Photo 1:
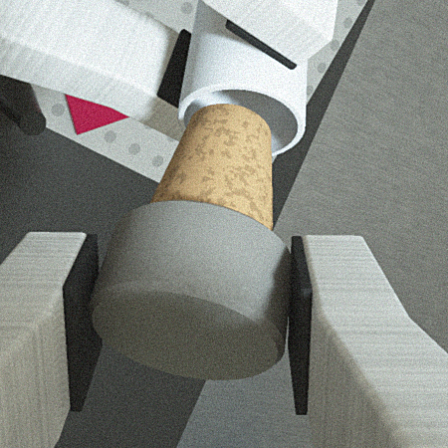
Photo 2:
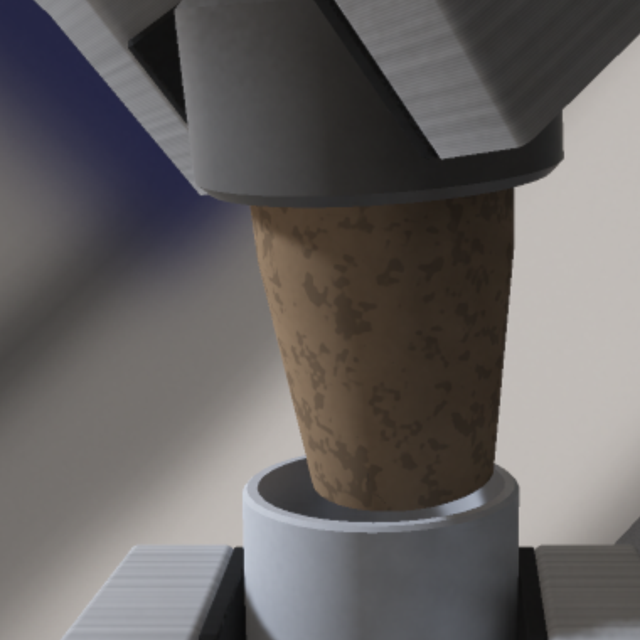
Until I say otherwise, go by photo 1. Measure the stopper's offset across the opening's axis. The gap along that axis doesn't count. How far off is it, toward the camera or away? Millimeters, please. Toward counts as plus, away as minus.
-1 mm

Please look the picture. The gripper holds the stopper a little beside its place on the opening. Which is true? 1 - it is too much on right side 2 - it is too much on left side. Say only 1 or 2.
2

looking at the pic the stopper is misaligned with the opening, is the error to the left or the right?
to the left

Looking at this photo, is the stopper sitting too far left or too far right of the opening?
It's sitting too far left.

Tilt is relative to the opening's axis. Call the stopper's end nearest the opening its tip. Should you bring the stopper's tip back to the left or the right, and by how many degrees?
The left, 4°

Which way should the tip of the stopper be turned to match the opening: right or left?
Left

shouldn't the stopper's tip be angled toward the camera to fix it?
yes
